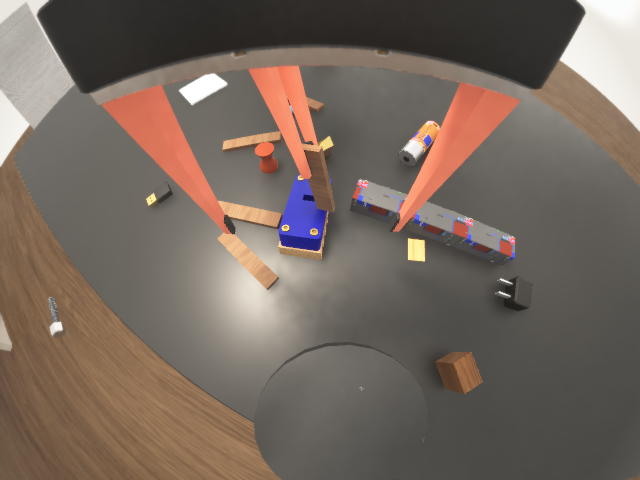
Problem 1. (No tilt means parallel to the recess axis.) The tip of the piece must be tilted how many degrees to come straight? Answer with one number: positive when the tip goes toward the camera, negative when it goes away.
+7°
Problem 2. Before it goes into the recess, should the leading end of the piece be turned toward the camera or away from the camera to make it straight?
toward
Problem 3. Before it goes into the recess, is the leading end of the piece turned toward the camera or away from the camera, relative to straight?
away
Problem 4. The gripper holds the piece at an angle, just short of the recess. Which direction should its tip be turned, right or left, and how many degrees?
Left, 10 degrees
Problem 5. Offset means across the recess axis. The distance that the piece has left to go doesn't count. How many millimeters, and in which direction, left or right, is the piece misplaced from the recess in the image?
12.2 mm, right
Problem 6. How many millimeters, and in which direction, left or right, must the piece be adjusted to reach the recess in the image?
12.2 mm, left
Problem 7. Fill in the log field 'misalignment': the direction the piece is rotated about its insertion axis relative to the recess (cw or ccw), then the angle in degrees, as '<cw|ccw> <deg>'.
cw 13
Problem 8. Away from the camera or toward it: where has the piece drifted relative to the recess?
Toward it
